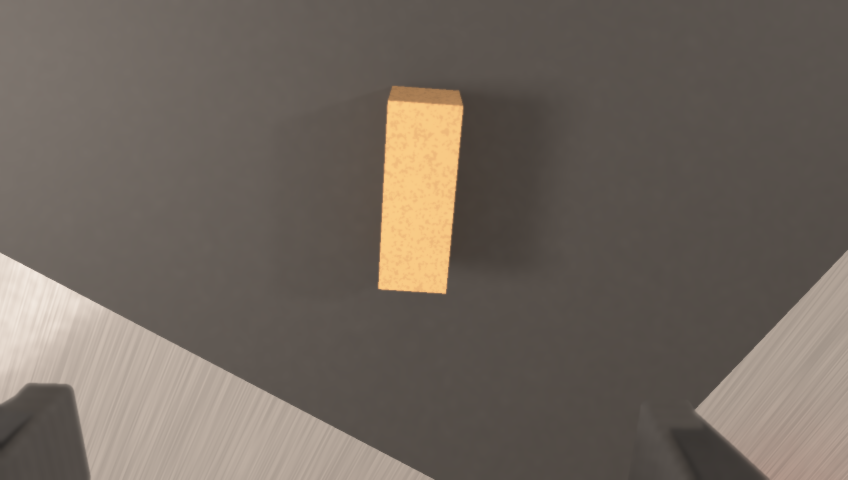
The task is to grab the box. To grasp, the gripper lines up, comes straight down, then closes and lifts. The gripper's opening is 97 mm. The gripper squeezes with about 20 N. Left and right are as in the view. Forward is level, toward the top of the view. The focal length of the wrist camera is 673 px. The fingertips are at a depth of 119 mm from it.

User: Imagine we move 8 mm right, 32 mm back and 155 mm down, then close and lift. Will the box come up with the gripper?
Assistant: Yes
